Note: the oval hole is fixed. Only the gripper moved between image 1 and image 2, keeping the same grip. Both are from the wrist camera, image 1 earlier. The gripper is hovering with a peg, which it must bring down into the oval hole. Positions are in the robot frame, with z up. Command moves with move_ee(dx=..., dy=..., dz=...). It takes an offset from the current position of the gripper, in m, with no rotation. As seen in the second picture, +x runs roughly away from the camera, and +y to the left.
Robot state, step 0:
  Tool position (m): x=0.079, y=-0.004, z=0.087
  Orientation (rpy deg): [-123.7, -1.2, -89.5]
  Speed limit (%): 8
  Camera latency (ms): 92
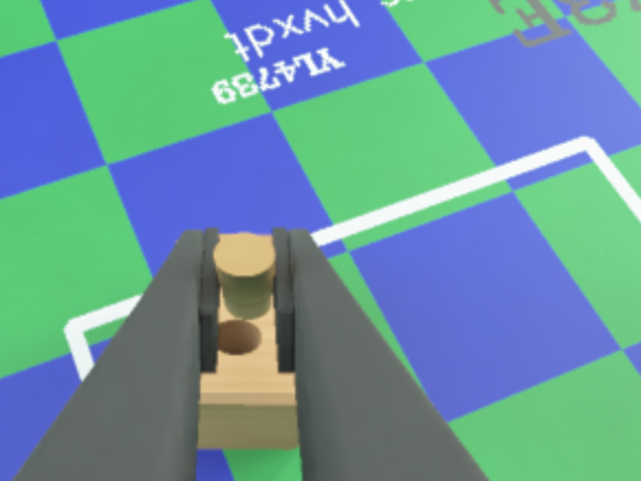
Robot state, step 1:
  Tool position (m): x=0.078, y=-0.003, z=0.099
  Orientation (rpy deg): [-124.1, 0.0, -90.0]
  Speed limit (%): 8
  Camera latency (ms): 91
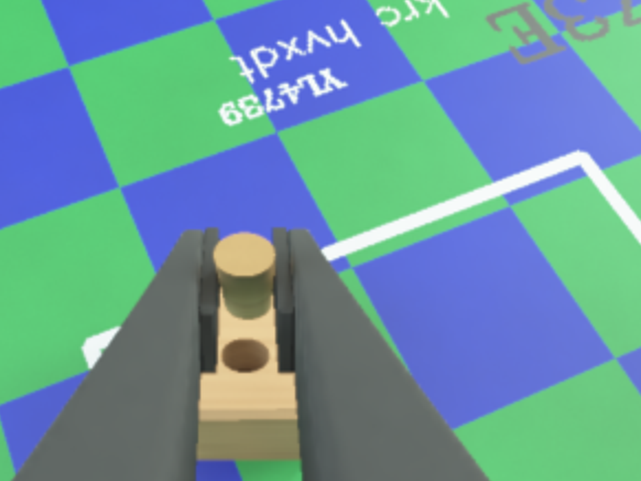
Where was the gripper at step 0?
x=0.079, y=-0.004, z=0.087
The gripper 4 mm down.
move_ee(dx=0.000, dy=0.000, dz=-0.004)
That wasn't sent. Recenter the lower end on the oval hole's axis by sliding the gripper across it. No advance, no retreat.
move_ee(dx=0.000, dy=0.001, dz=0.000)
